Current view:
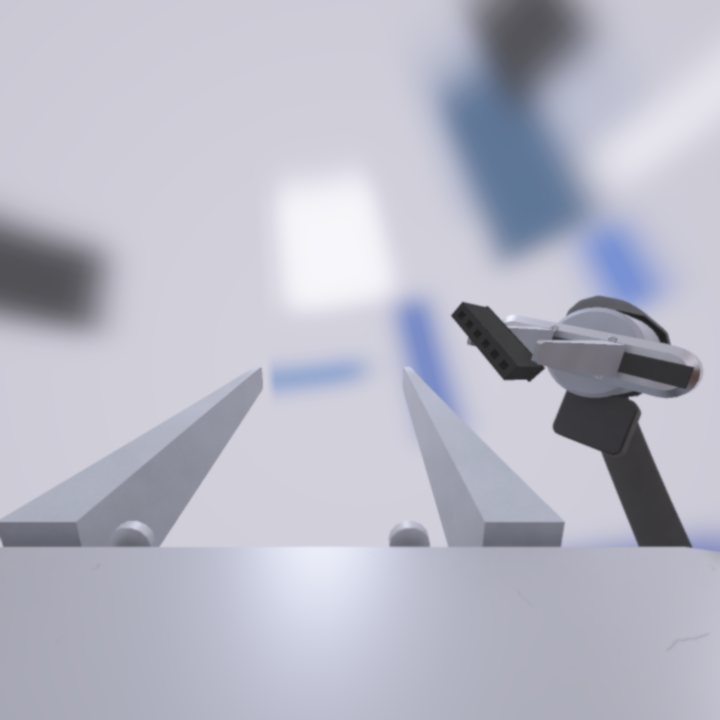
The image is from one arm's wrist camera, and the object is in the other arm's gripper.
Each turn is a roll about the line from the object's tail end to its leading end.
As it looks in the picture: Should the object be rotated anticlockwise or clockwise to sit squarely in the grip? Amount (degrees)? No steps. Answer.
31.6 degrees anticlockwise
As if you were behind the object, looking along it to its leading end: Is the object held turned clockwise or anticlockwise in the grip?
Anticlockwise
